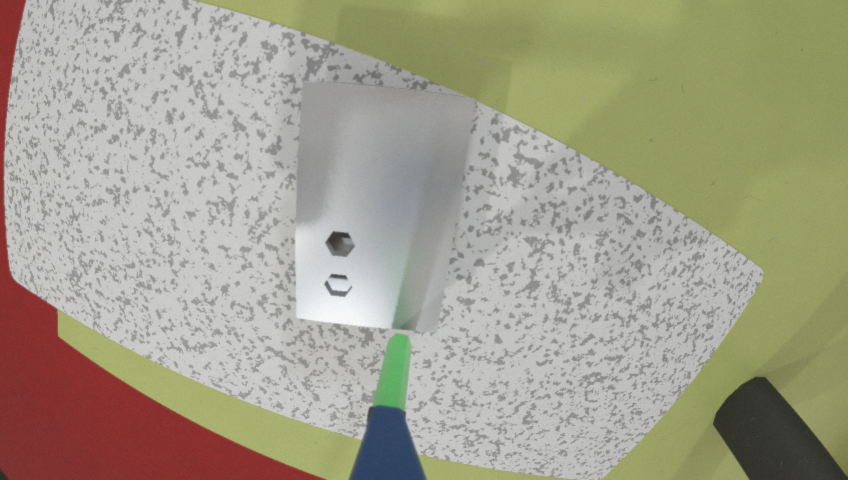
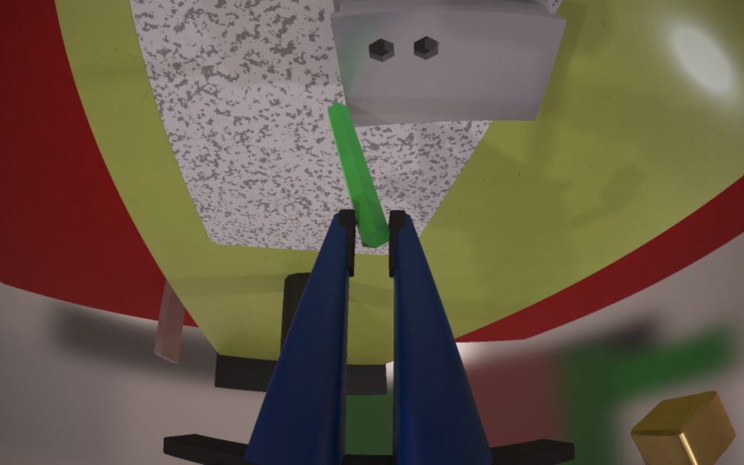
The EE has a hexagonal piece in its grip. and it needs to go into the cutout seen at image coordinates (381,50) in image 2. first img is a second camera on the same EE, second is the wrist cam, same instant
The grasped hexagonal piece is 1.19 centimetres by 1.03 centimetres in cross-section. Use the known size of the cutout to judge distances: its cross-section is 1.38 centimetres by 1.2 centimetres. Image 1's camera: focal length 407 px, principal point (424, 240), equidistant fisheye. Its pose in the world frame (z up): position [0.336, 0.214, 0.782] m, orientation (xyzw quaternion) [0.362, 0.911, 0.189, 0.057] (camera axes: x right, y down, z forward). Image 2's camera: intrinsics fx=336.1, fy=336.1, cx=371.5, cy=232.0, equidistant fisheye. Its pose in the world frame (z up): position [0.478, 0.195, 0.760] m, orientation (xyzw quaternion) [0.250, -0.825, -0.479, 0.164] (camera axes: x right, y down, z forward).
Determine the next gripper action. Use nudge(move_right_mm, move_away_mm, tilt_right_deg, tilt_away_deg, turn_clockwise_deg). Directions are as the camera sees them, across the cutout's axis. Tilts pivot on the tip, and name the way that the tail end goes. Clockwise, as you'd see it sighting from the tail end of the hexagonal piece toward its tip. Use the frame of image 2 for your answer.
nudge(22.1, -34.4, -12, 6, -5)
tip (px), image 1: (400, 343)
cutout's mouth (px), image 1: (338, 285)
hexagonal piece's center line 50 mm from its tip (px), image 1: (390, 397)
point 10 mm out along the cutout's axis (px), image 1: (334, 296)
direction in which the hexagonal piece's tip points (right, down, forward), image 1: [0.02, -0.17, 0.99]
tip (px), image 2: (337, 111)
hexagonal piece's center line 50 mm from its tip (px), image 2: (356, 176)
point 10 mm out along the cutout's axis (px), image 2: (382, 61)
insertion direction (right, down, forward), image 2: [-0.03, -0.87, 0.49]
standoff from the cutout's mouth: 5 mm
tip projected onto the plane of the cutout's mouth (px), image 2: (337, 105)
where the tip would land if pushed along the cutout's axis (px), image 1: (400, 336)
